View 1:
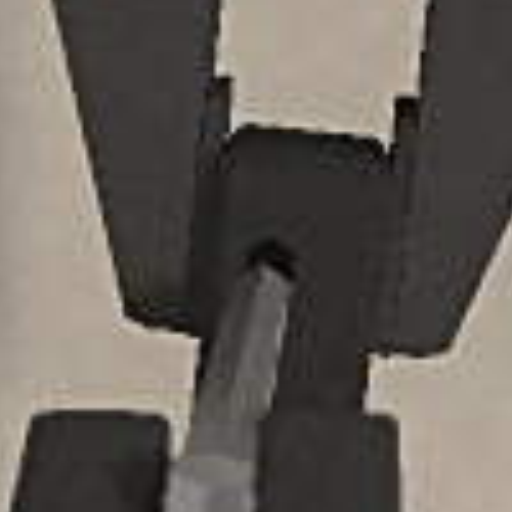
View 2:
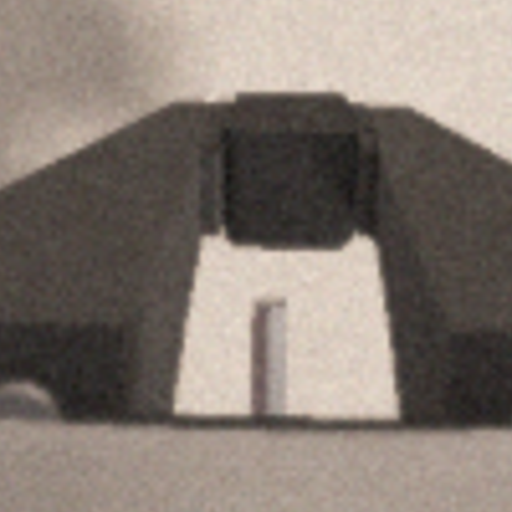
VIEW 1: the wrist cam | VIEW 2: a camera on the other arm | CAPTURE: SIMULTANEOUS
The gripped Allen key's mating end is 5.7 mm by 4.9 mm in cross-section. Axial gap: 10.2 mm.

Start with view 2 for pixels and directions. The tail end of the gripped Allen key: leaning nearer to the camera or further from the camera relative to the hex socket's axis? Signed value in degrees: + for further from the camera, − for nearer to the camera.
0
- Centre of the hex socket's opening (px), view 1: (268,266)
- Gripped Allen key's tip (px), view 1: (261,294)
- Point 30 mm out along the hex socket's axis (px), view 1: (246,357)
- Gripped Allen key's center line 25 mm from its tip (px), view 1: (241,377)
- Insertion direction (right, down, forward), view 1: [0.00, -0.02, 1.00]
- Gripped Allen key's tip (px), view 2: (270,300)
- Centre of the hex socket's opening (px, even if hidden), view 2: (271,230)
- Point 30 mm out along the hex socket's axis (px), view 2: (269,426)
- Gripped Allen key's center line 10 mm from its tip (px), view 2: (269,365)
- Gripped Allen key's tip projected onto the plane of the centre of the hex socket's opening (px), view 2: (271,230)
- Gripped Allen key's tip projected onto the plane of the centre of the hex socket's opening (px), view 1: (268,266)
